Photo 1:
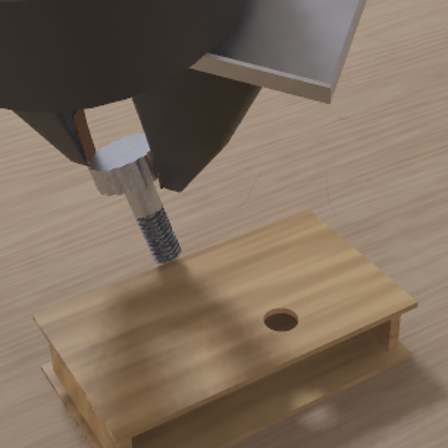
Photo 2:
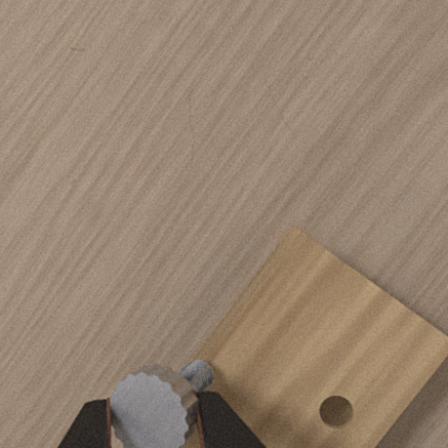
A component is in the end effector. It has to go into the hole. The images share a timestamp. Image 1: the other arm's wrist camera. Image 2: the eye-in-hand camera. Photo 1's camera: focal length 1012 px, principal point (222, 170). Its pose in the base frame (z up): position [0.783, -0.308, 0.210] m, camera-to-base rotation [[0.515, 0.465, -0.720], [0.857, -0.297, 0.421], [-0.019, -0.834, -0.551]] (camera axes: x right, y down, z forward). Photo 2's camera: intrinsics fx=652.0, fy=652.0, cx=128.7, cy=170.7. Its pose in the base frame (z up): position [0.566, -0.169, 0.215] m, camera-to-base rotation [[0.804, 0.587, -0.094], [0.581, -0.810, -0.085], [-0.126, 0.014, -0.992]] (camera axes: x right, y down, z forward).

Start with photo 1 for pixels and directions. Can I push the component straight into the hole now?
No. Tilt the component's tail end 18.3° right and 8.4° towards the camera, pivoting on its leading end. Move the component 28.1 mm right and 22.6 mm towards the camera. Then push it straight in.
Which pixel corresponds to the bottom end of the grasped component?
(168, 256)
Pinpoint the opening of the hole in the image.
(281, 319)
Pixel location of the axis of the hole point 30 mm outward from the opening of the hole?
(282, 220)
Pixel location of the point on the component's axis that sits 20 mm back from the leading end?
(140, 191)
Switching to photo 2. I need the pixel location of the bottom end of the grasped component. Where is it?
(200, 374)
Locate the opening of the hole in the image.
(336, 412)
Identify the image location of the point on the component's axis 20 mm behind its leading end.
(168, 399)
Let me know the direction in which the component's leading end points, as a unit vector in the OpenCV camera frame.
[0.46, -0.01, 0.89]
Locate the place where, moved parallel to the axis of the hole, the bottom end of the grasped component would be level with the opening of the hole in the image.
(200, 370)
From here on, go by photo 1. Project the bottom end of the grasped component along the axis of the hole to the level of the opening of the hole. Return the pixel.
(168, 264)
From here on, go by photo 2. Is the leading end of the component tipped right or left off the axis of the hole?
right
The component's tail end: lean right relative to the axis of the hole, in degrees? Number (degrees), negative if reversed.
-19.5
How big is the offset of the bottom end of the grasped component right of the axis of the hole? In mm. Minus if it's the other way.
-31.6
